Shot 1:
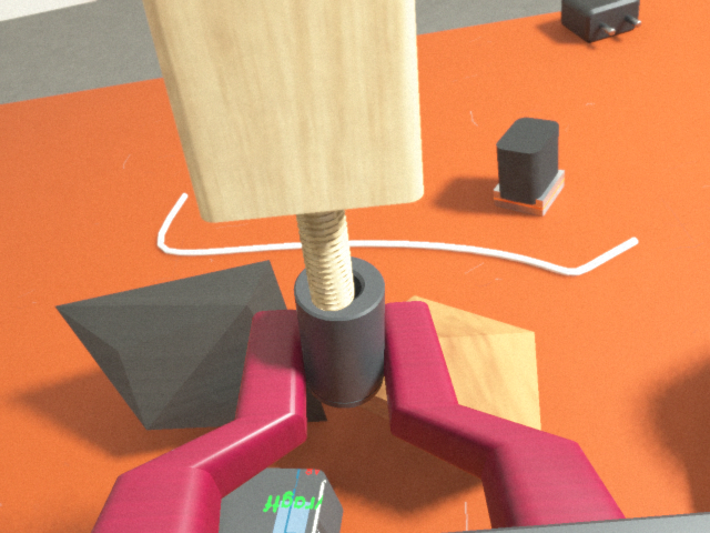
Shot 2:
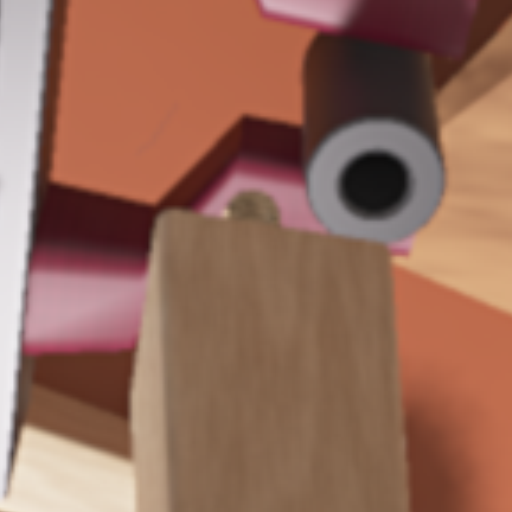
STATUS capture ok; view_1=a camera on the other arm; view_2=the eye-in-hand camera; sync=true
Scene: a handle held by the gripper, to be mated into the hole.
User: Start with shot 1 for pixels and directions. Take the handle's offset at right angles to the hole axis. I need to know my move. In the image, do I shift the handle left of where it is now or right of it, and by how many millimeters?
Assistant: Right of it, 1 mm
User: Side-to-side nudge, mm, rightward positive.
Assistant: 1 mm
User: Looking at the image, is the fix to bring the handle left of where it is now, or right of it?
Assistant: The fix is to bring it right.
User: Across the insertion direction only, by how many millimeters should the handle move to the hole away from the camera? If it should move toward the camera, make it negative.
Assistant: +14 mm
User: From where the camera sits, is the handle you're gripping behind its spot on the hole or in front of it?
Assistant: In front
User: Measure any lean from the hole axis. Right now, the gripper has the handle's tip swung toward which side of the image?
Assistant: Right
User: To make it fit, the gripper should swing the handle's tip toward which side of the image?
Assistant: Left
